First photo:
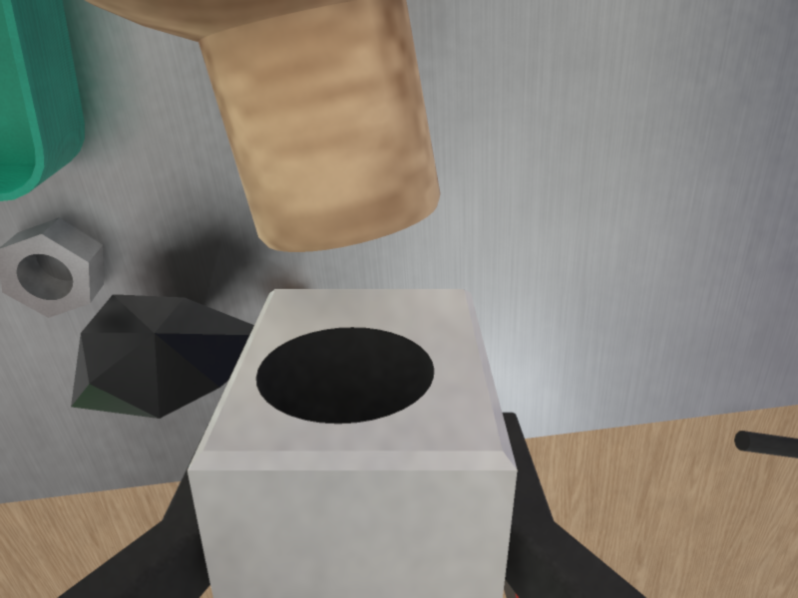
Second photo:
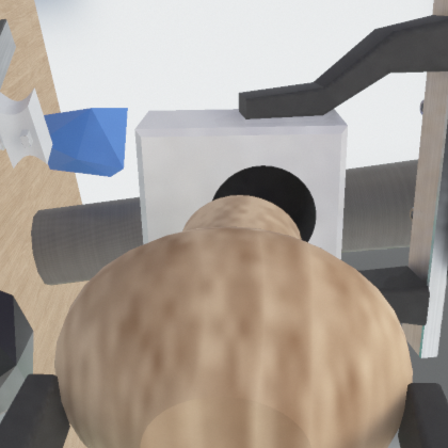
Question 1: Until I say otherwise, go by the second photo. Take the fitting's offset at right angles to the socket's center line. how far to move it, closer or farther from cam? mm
farther, 1.4 mm

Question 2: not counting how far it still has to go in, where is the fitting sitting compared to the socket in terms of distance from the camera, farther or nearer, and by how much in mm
nearer, 1.4 mm

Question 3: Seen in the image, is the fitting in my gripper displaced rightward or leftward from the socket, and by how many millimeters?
Leftward, 5.4 mm

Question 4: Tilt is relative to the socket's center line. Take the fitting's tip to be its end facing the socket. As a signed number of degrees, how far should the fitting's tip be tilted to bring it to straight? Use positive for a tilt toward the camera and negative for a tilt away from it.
-11°

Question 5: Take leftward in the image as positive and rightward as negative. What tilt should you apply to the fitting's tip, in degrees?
3°

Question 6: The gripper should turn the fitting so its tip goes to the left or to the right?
So the tip goes to the left.
